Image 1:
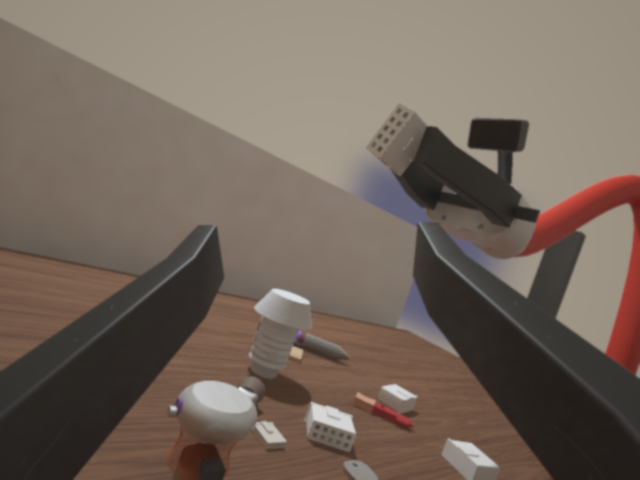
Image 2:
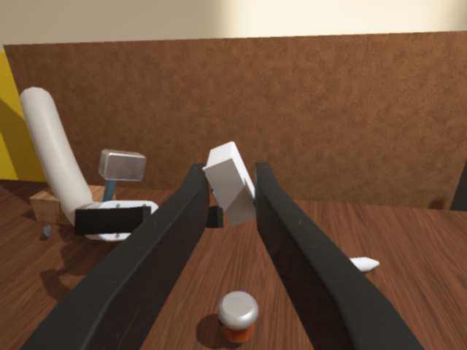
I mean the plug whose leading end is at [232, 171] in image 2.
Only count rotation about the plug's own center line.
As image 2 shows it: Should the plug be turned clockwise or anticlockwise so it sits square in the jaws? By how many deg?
22 degrees clockwise
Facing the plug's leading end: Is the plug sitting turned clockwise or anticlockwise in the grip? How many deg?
22 degrees clockwise
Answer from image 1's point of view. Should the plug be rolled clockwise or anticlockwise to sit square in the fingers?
anticlockwise
